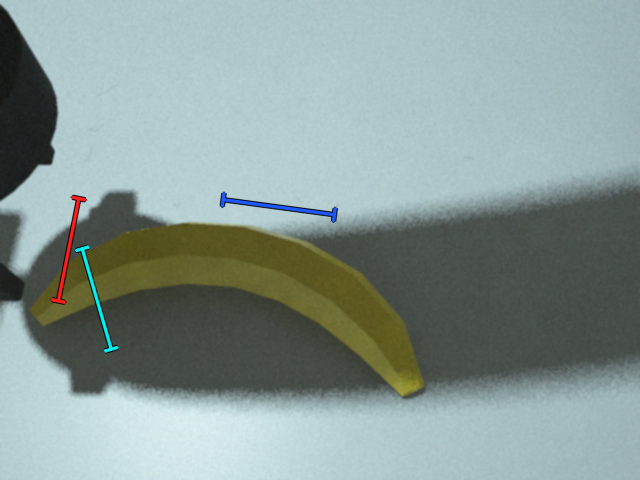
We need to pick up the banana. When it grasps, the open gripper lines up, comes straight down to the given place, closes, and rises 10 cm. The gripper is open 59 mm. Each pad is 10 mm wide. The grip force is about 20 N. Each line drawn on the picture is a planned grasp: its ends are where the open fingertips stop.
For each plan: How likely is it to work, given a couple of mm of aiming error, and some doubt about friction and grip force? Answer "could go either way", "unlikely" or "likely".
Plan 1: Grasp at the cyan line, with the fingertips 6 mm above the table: likely
